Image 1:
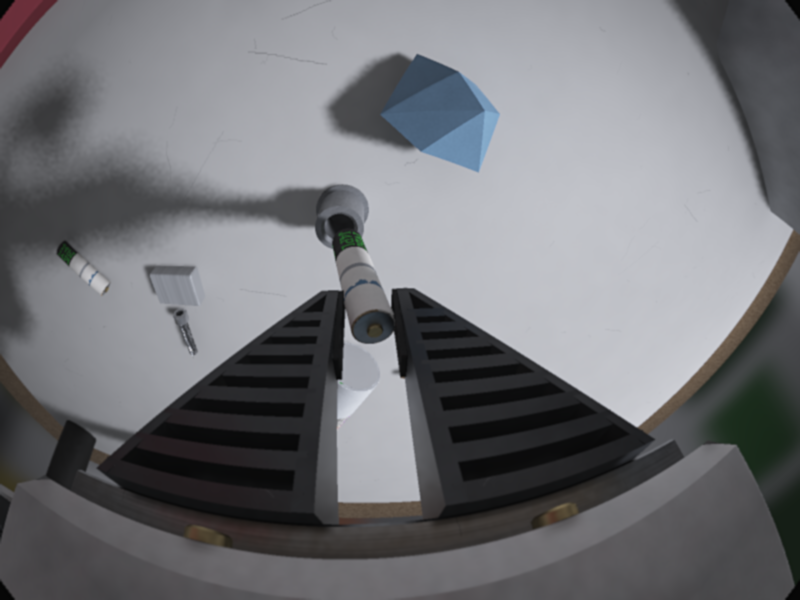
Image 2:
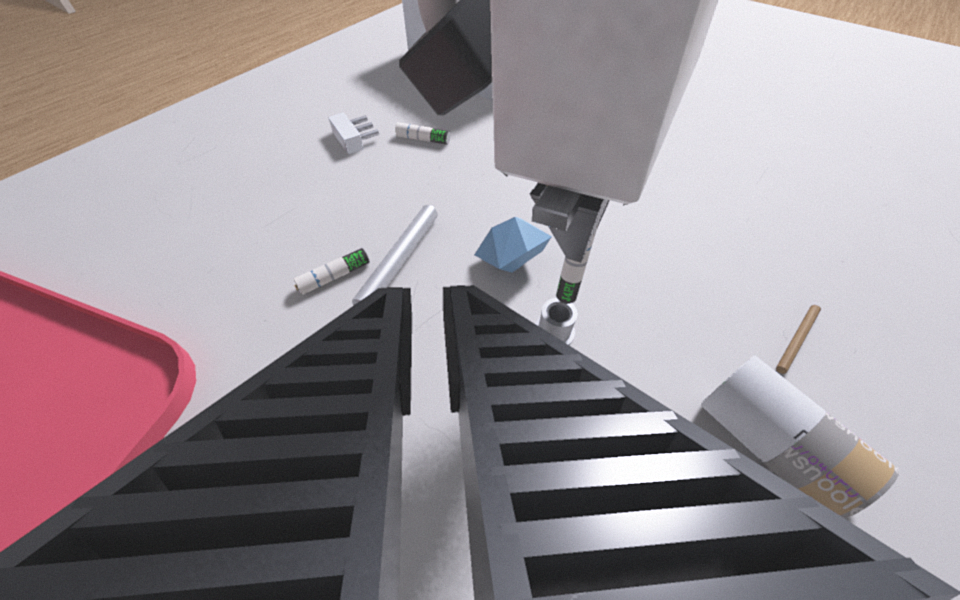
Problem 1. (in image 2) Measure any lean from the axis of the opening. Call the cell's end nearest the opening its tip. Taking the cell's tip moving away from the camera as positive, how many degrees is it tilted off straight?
-10.5°
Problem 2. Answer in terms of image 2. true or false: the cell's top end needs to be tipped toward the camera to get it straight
true
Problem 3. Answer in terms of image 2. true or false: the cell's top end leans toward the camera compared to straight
false
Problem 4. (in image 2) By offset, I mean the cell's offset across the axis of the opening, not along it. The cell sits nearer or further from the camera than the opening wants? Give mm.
Further, 3.2 mm.
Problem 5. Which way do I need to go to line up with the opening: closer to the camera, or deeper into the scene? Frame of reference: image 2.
Closer to the camera.
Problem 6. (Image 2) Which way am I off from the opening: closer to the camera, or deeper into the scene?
Deeper into the scene.
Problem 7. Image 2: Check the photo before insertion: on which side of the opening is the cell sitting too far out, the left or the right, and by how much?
The right, 1.1 mm
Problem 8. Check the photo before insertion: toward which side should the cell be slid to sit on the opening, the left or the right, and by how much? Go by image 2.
The left, 1.1 mm
